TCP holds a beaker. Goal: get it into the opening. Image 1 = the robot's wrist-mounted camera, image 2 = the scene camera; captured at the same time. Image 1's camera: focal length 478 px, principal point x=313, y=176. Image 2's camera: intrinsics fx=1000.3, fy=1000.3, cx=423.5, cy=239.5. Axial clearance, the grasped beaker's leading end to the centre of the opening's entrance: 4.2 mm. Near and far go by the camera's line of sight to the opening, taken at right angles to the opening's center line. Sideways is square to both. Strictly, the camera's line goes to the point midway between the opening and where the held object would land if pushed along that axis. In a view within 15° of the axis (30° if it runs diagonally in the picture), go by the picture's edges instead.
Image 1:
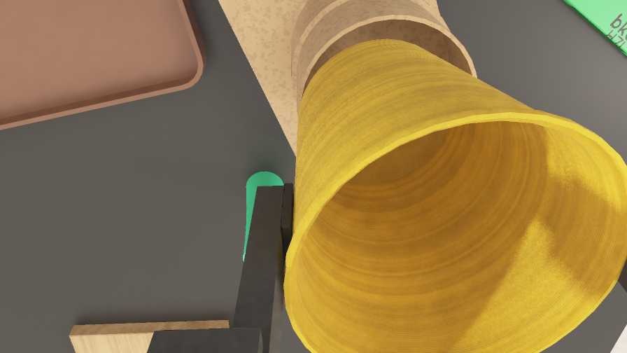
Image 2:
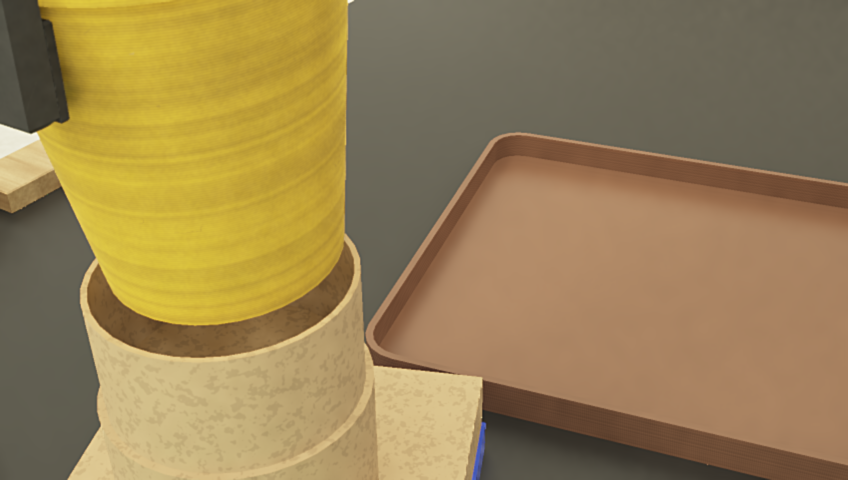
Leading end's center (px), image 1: x=377, y=118
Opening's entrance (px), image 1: x=387, y=107
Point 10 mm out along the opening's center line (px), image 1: x=392, y=120
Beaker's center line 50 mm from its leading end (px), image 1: x=422, y=202
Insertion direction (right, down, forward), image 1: [-0.04, -0.53, 0.85]
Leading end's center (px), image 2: x=226, y=246
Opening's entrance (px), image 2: x=223, y=273
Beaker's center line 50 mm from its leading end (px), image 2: x=183, y=46
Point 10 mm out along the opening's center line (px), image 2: x=217, y=236
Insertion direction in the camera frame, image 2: [0.01, 0.84, 0.55]
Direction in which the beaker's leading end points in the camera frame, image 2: [0.05, 0.80, 0.60]
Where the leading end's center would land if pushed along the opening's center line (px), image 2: x=228, y=261
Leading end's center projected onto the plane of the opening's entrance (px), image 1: x=375, y=113
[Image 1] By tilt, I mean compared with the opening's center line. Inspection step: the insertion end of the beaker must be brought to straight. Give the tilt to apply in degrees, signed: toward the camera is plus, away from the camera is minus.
-2°
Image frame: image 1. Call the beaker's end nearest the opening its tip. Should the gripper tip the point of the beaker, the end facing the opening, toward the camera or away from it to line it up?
Away from it
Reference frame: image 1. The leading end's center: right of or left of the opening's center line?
Left
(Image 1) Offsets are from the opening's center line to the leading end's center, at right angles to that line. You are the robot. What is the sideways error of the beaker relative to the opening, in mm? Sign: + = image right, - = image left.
-5 mm
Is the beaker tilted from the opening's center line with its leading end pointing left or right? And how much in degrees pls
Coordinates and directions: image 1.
Left, 4°
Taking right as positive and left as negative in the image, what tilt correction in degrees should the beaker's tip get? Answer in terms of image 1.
4°
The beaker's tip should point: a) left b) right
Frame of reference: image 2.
a
